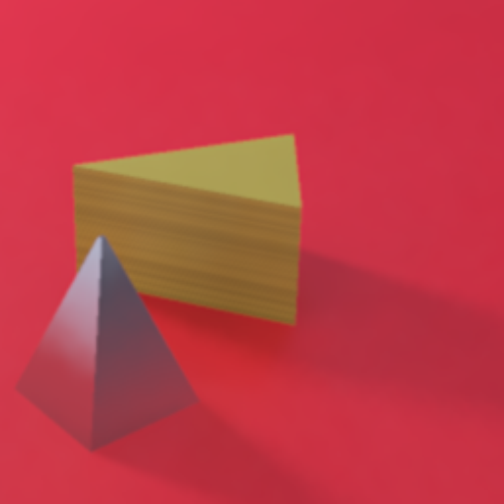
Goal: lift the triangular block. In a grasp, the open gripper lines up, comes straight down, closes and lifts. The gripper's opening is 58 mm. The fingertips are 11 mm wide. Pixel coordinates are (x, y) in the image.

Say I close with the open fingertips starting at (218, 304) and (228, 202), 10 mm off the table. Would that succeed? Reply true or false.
true
